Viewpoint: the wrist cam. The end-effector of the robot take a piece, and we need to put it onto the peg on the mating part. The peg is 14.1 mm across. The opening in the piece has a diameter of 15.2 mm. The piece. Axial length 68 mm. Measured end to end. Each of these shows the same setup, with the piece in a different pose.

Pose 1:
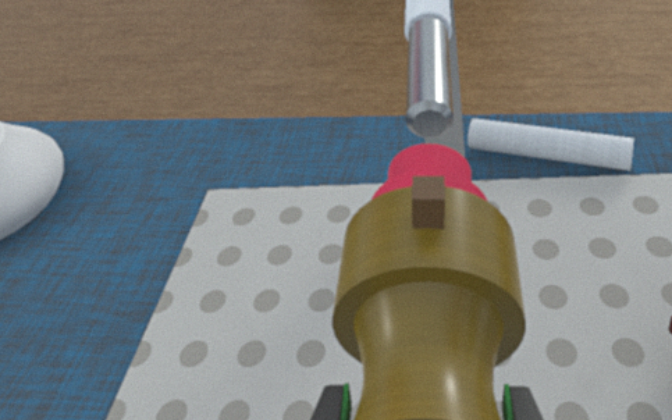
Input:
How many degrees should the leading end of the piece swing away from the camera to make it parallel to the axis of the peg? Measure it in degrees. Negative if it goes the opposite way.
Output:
0
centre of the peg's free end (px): (429, 123)
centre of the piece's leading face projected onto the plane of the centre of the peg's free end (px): (428, 115)

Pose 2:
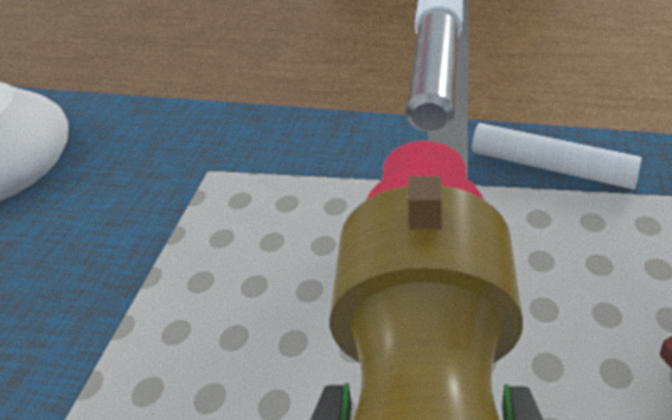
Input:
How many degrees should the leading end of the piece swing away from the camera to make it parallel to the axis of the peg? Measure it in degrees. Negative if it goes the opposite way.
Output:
+2
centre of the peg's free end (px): (429, 117)
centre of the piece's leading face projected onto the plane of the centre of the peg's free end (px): (429, 117)

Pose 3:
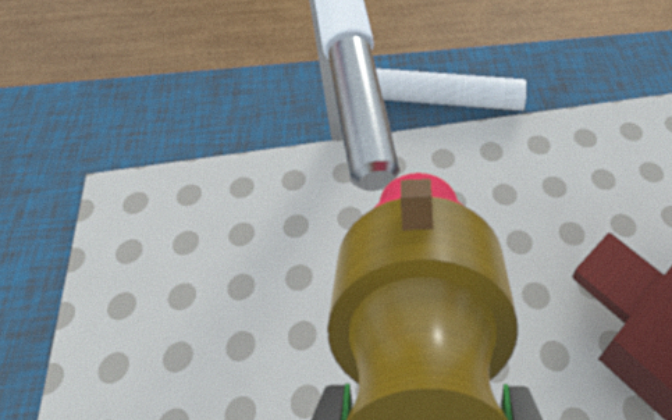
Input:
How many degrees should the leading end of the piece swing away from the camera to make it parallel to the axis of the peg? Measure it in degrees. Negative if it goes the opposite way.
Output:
-27
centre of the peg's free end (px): (376, 181)
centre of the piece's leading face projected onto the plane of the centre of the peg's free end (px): (409, 171)
